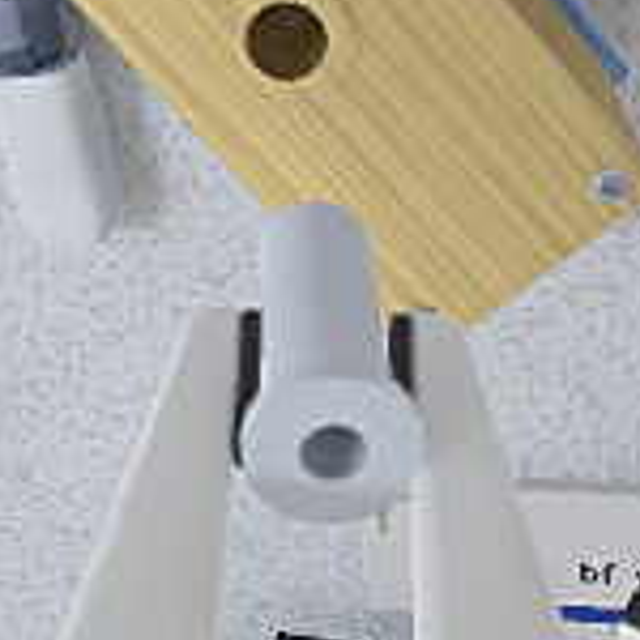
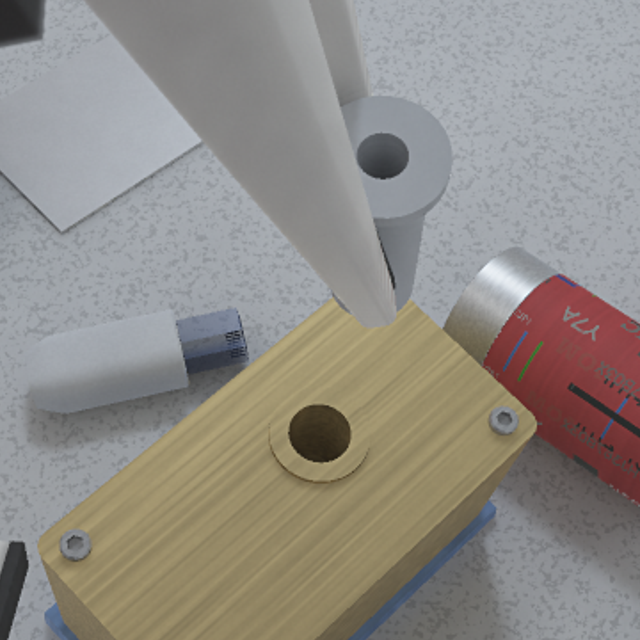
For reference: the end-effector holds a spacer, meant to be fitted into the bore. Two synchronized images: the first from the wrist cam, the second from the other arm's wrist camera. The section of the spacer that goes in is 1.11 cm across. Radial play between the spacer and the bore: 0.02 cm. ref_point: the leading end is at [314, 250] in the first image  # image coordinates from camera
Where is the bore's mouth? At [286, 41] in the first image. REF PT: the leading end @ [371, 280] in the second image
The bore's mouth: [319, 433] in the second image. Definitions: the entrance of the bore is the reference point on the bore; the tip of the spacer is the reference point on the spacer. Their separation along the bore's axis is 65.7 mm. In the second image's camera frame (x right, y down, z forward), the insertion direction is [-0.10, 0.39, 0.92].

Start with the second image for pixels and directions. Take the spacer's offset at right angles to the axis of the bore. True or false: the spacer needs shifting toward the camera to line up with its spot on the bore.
False
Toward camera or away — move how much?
5.0 mm away from the camera.
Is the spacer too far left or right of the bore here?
right
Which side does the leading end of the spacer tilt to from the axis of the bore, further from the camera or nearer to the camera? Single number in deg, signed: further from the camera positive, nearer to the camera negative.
6
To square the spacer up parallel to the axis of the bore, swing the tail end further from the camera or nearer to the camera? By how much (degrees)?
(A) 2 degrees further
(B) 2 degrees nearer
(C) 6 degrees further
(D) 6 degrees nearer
C
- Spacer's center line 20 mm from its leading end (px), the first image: [325, 369]
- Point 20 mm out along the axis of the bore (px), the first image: [280, 90]
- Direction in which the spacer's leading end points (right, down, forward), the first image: [-0.04, -0.46, 0.89]
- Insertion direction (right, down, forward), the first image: [0.03, -0.36, 0.93]
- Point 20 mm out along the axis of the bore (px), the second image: [332, 387]
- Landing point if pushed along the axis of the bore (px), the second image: [320, 460]
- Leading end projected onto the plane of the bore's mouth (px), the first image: [324, 43]
